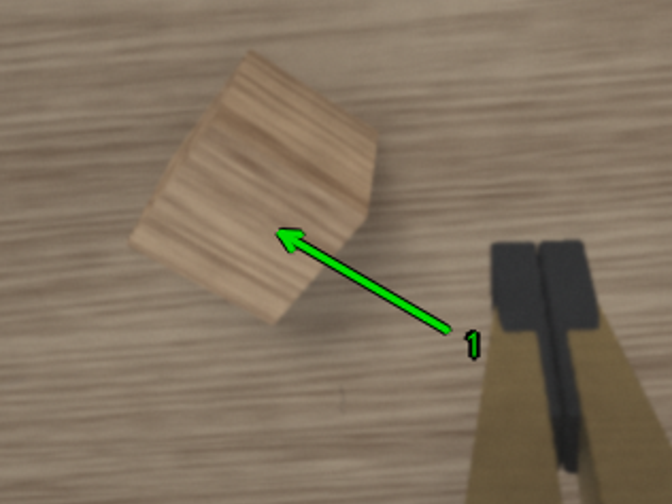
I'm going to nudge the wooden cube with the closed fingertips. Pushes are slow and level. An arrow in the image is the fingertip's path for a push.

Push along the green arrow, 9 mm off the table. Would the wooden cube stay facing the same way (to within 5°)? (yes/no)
no
